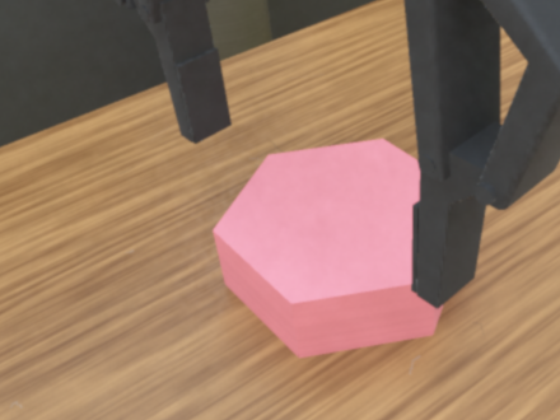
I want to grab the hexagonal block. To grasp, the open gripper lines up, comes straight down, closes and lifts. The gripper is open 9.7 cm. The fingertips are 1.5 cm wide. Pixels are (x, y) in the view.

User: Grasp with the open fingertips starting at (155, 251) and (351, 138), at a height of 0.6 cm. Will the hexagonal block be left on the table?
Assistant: Yes
